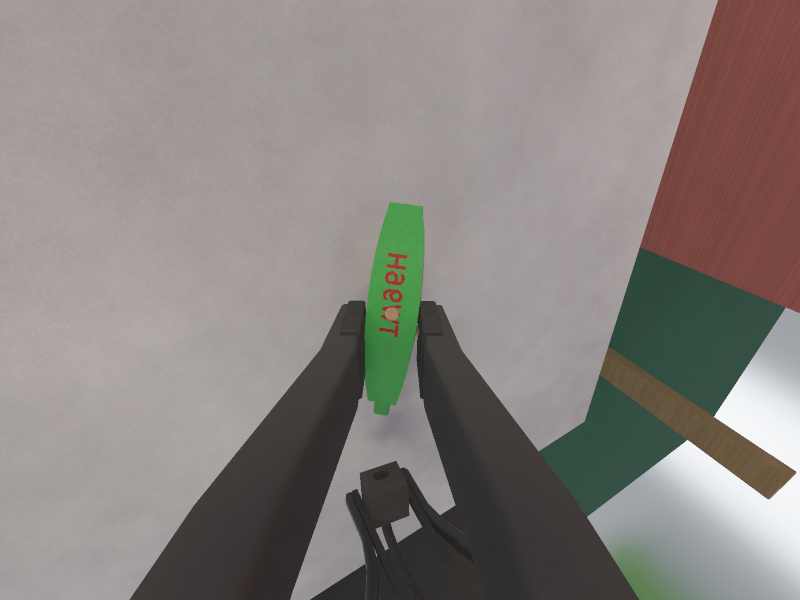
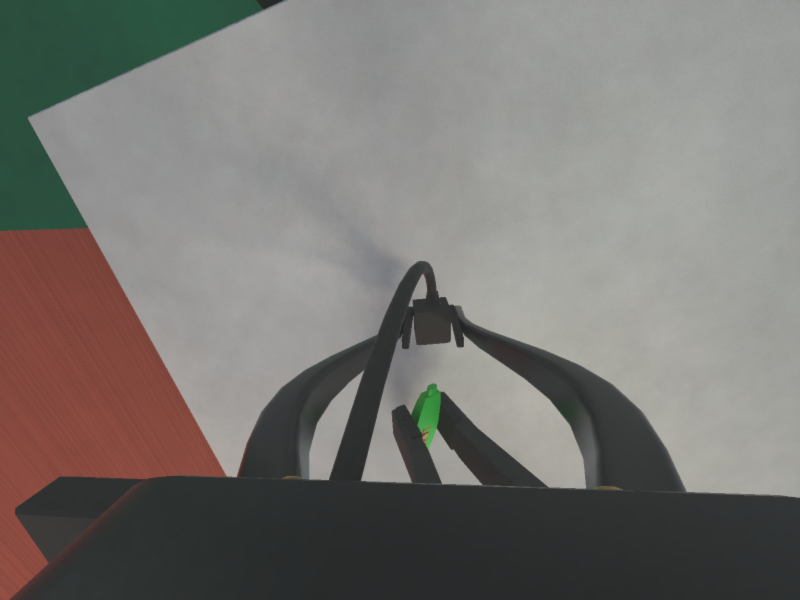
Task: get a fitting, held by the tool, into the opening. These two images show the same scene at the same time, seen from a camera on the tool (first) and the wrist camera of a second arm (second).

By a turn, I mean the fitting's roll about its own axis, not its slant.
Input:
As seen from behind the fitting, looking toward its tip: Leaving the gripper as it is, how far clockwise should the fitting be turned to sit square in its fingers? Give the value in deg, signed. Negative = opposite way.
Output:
-8
